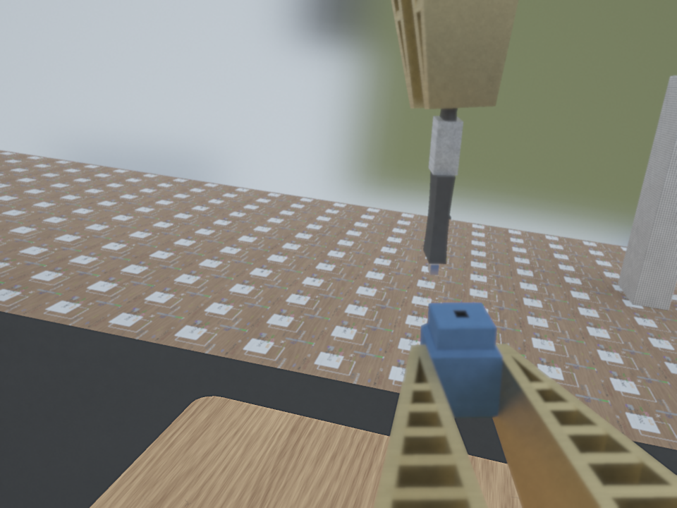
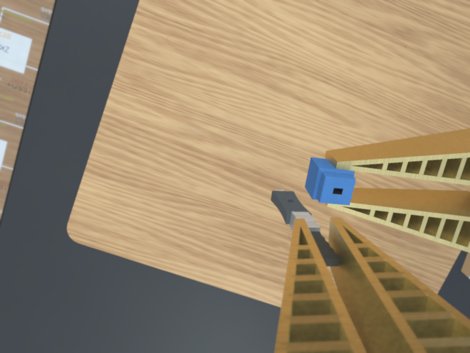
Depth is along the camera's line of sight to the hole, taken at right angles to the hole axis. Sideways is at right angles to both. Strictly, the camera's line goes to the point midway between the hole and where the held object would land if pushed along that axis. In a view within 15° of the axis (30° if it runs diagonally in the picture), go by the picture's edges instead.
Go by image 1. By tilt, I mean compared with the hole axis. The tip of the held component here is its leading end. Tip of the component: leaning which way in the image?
Left
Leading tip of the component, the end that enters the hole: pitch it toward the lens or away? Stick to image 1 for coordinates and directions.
Toward the lens
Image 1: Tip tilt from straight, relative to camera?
4° away from the camera.
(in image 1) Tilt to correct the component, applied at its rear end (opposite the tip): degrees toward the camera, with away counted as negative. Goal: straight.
-4°
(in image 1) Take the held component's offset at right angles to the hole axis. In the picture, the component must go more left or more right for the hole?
More right
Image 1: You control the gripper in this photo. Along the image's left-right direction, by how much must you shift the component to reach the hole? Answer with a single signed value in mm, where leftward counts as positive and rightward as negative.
-8 mm
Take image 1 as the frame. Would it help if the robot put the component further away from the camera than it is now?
No
